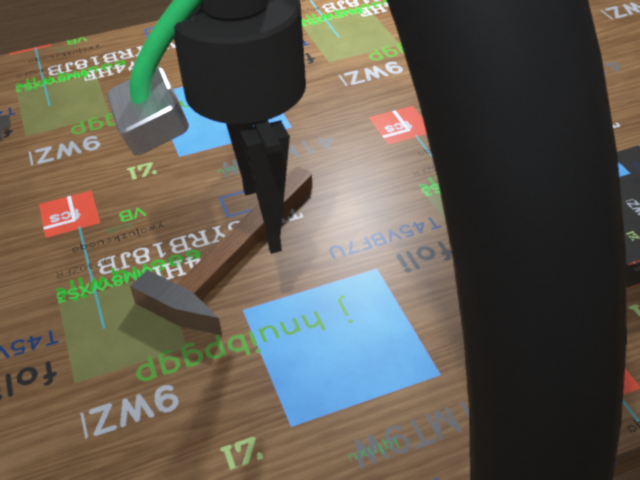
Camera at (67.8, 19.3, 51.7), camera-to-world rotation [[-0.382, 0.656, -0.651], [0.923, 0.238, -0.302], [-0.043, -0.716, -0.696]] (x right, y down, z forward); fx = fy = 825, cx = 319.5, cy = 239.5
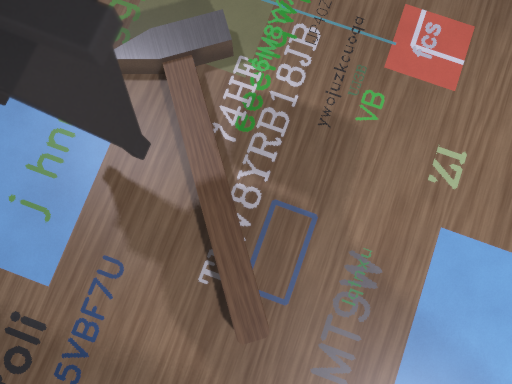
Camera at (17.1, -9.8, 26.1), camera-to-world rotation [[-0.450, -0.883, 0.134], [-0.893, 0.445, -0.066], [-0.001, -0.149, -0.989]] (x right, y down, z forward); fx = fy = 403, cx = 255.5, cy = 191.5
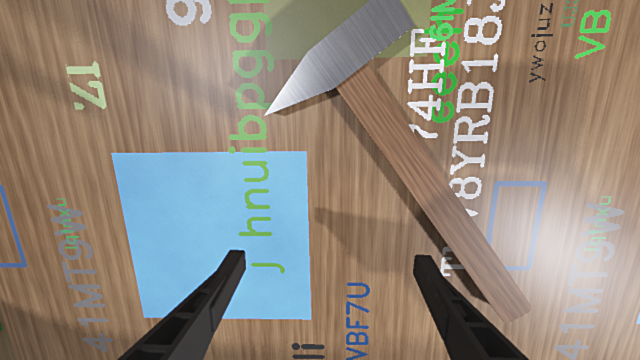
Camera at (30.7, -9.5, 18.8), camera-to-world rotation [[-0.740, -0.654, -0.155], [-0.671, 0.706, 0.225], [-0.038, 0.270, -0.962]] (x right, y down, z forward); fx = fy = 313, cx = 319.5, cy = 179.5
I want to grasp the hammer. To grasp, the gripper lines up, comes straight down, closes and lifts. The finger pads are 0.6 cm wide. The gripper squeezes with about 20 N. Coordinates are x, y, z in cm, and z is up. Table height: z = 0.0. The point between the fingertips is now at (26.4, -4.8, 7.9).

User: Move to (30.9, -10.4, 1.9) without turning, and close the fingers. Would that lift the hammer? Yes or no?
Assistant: Yes
